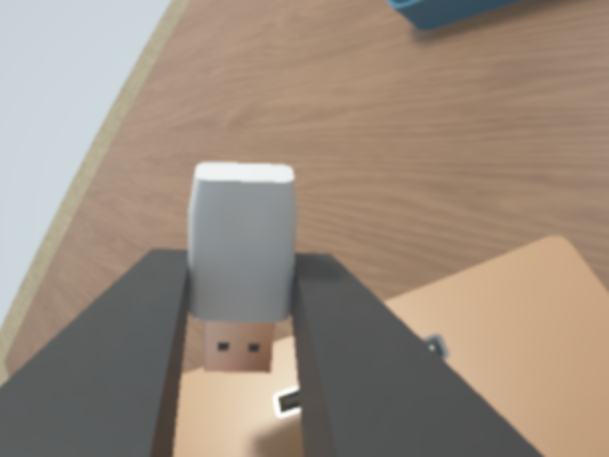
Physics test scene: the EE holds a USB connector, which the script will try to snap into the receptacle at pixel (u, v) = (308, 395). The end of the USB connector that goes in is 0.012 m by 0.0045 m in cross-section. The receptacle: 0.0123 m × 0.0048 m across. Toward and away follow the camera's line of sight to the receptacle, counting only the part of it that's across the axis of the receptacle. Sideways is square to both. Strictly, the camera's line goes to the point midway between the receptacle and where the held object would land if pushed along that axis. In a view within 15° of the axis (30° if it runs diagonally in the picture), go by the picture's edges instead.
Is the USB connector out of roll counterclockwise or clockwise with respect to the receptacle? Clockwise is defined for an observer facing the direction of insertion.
clockwise

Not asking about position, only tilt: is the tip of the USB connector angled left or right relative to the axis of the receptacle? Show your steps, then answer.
Tip at (237, 366)
30 mm back along its center line: (243, 211)
If it were straight, that would be at (164, 246)
The difference has a component of 85.8 px right
At about 6.46 px/mm, that's 85.8 / 6.46 = 13.3 mm
Its rear end leans asin(13.3 / 30) = 26° that way, so its tip points left
So: left

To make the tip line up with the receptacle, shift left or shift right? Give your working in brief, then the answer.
Tip at (237, 366), receptacle at (308, 395)
Gap along the axis ≈ 12.4 mm
Pushed straight in, it lands at (261, 404)
Its miss has a component of 45.0 px left
Scale that way ≈ 5.24 px/mm
Offset = 45.0 / 5.24 = 8.6 mm
So: right

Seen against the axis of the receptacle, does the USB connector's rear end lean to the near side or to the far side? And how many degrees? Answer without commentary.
far side, 5 degrees

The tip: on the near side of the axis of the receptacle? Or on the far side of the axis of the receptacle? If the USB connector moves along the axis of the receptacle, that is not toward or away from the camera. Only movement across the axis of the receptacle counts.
far side

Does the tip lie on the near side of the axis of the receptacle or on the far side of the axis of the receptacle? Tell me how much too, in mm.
far side, 3.9 mm
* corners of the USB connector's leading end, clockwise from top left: (205, 358), (270, 359), (271, 374), (203, 372)
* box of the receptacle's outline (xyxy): [276, 375, 341, 415]
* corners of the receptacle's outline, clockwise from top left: (276, 396), (336, 375), (341, 394), (279, 415)
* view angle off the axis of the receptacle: 39 degrees
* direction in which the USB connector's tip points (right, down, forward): [-0.03, 0.91, 0.41]
